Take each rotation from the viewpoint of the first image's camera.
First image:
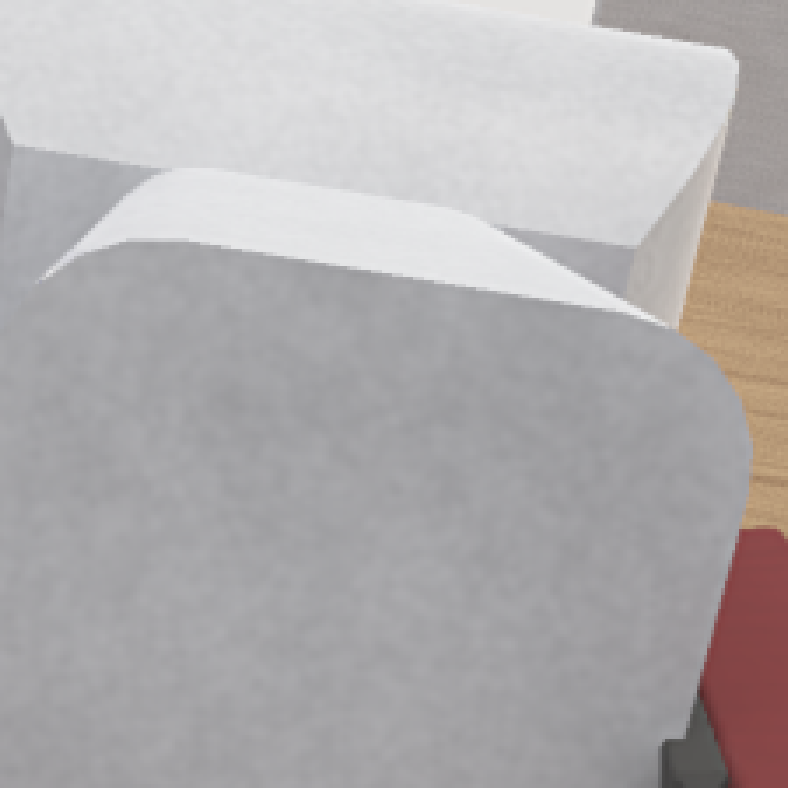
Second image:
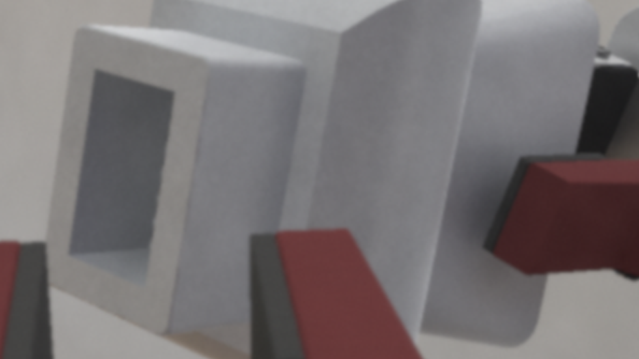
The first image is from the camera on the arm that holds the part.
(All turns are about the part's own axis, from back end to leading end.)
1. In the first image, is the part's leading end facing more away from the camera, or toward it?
Away

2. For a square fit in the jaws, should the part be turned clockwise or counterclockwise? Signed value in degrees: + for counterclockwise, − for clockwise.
11.9
